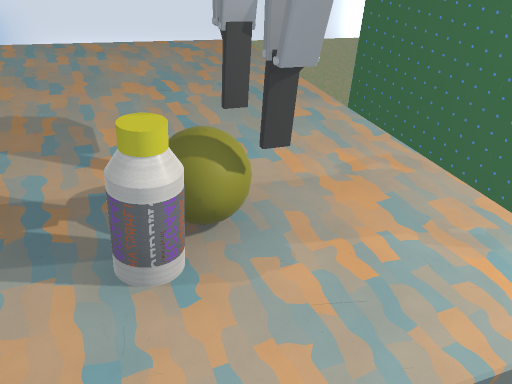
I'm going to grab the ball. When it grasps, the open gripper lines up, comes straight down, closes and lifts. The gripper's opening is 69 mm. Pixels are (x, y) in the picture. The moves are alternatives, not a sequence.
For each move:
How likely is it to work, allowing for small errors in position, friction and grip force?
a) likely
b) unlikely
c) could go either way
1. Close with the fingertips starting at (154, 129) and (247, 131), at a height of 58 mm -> b
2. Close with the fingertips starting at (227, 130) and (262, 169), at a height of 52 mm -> b
